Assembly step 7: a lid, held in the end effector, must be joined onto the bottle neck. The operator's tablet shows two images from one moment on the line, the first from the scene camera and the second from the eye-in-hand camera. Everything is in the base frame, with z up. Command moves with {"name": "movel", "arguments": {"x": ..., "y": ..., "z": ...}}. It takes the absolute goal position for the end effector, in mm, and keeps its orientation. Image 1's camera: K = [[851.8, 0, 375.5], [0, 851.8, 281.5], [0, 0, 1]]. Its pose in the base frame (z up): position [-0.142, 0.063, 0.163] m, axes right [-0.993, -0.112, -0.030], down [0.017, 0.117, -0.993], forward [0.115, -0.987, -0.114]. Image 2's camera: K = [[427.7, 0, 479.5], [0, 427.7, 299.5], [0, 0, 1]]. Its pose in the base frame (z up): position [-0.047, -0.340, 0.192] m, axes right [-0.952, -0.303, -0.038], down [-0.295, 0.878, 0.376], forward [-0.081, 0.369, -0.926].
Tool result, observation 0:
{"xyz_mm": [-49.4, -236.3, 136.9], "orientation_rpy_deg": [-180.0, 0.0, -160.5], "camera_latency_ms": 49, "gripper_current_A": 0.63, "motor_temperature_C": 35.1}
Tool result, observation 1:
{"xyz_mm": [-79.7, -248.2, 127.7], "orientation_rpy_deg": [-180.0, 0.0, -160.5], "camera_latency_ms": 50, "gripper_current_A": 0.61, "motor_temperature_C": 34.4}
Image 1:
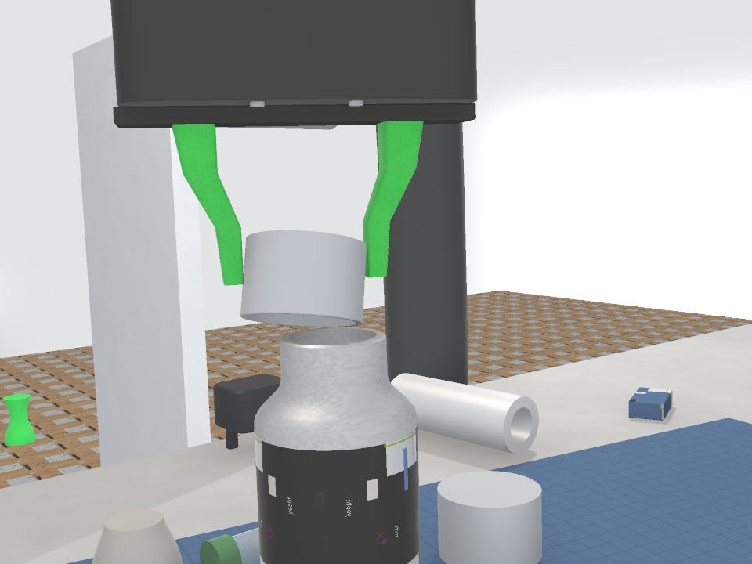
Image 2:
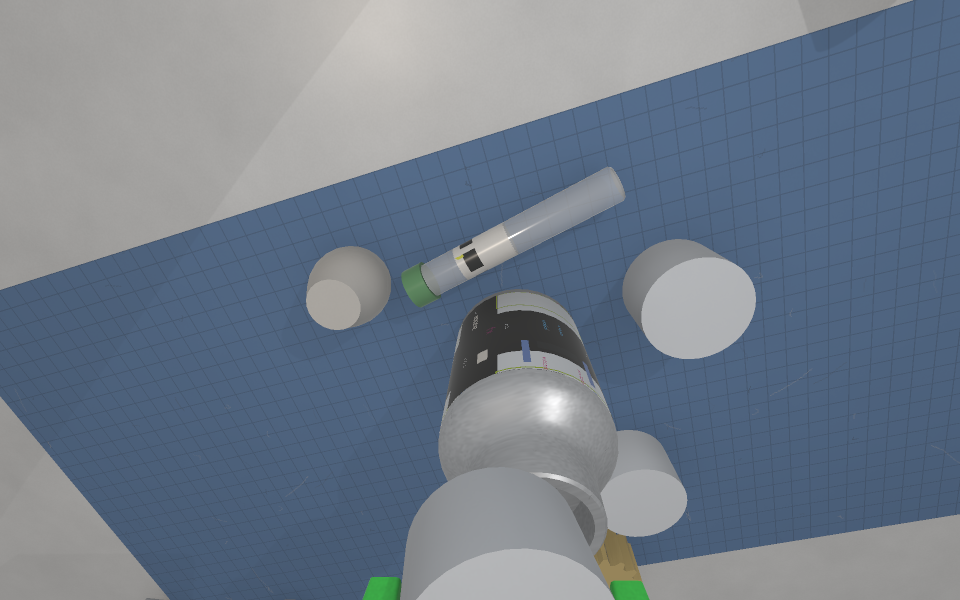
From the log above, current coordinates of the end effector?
[-79.7, -248.2, 127.7]
